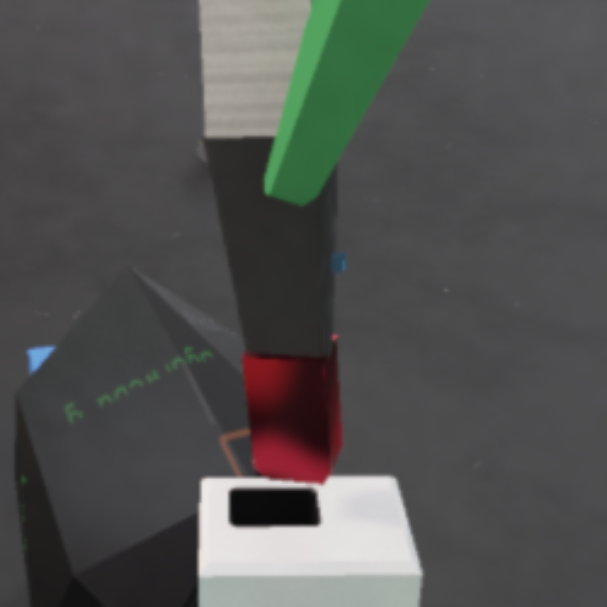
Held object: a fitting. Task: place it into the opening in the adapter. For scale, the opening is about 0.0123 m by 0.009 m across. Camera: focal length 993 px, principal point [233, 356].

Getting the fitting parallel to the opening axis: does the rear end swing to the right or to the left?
Right
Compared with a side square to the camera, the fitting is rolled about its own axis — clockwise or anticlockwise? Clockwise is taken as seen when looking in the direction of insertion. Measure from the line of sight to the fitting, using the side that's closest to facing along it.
Clockwise
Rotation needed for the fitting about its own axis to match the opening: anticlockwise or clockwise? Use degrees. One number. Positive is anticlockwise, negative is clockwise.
19
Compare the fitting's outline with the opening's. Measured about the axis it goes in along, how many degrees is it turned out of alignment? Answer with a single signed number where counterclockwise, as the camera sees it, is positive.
-19 degrees
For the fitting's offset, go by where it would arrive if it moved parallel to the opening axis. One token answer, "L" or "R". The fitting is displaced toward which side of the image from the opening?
R
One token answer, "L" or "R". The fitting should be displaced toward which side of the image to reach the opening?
L
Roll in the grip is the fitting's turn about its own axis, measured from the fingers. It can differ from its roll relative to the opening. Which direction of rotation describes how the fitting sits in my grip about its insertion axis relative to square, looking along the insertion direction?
Clockwise
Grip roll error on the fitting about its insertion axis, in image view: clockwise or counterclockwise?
clockwise
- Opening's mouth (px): [274, 506]
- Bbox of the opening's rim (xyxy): [230, 488, 319, 526]
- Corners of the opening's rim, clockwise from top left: [230, 488], [314, 488], [319, 525], [231, 526]
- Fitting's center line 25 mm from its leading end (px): [286, 308]
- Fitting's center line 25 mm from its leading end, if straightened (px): [306, 307]
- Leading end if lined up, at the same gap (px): [274, 467]
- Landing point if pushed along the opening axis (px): [298, 509]
